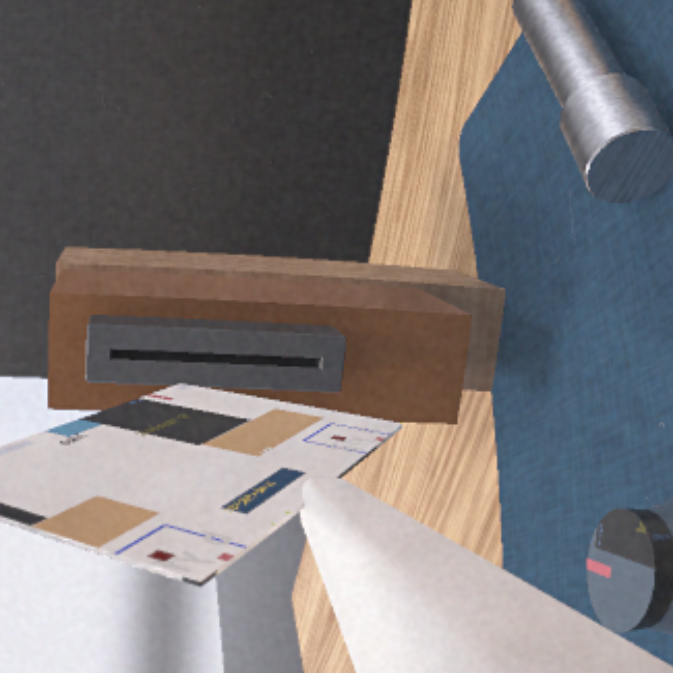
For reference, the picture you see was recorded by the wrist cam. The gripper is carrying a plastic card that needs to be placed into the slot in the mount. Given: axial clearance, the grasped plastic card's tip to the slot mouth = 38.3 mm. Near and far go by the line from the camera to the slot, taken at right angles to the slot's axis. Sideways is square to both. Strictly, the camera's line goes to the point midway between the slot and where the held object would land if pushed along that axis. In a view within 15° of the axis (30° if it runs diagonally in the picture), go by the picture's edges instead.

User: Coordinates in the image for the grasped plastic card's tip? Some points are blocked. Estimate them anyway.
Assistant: (286, 404)
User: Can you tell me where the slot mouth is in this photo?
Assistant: (217, 358)
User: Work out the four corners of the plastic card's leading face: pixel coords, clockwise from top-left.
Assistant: (186, 384), (397, 422), (396, 426), (185, 387)
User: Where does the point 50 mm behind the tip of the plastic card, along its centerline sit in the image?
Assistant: (167, 462)
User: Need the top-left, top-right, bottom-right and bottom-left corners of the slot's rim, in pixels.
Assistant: (111, 349), (321, 358), (320, 368), (111, 359)
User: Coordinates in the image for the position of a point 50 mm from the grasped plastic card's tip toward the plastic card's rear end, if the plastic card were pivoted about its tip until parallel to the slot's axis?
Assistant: (341, 492)
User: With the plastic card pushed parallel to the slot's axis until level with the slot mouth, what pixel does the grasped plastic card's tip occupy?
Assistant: (259, 361)
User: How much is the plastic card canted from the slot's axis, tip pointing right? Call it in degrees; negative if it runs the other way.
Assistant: +28
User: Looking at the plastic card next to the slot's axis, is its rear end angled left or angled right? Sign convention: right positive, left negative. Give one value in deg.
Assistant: -28
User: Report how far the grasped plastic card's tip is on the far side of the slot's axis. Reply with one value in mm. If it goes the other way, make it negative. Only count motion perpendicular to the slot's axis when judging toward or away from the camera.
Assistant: +6
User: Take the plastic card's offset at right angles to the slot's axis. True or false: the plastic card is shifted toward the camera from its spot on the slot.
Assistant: False
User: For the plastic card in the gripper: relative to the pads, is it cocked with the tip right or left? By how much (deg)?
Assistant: right, 35 degrees
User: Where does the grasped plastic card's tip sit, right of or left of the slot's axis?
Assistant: right
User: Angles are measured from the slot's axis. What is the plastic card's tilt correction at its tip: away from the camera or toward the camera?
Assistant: The tip needs 21° toward the camera.
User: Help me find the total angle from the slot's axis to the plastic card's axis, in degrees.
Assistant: 35 degrees
